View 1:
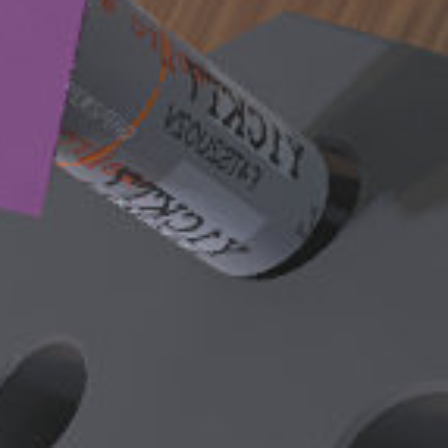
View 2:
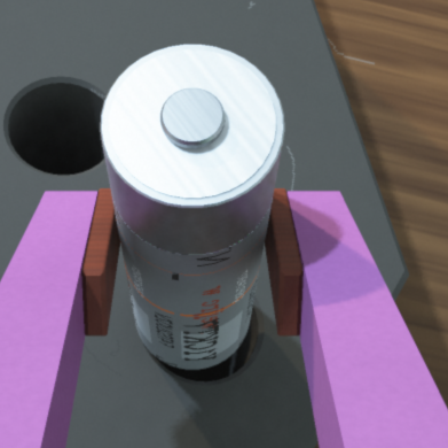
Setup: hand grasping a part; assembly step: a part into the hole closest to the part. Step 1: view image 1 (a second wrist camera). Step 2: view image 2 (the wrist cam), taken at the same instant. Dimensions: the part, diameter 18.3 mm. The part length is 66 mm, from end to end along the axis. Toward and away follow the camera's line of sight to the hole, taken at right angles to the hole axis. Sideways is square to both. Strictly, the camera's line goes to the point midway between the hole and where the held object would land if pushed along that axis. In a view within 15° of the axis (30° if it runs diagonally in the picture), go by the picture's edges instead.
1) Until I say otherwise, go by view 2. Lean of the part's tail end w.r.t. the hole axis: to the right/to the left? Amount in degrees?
left, 7 degrees
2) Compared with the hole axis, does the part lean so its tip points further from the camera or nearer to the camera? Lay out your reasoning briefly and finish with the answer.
Tip at [192, 312]
50 mm back along its center line: [192, 183]
If it were straight, that would be at [261, 158]
The difference has a component of 48.5 px nearer to the camera
At about 7.59 px/mm, that's 48.5 / 7.59 = 6.4 mm
Its tail end leans asin(6.4 / 50) = 7° that way, so its tip points further from the camera
Final answer: further
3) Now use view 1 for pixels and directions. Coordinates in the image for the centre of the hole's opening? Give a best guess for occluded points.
[286, 207]
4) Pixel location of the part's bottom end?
[261, 204]
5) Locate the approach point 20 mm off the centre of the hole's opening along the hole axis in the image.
[178, 109]
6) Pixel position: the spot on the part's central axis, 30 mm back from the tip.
[91, 81]
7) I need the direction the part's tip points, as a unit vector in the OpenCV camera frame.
[0.72, 0.45, 0.53]
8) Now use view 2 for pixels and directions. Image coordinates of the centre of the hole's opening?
[202, 322]
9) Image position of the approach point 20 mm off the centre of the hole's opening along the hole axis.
[225, 274]
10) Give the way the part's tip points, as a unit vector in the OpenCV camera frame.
[0.00, 0.44, 0.90]
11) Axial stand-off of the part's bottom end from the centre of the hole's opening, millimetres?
3.8 mm
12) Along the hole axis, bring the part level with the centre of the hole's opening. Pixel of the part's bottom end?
[188, 320]
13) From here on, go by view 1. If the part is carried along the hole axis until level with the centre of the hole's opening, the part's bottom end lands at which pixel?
[280, 222]
